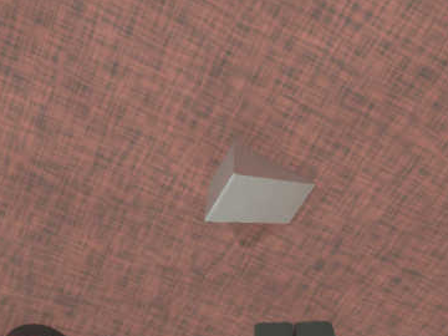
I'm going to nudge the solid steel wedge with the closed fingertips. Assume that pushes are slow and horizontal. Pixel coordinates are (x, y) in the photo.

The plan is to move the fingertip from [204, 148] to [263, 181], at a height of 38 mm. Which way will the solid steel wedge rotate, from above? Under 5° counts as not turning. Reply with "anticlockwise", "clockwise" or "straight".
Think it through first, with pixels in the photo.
In the photo, it goes mostly right.
The center of mass is at [251, 188]. Projected to the push's height, it's at [251, 204].
The push's line passes above the center of mass.
Pushing right, above the center of mass, turns it clockwise.
Answer: clockwise
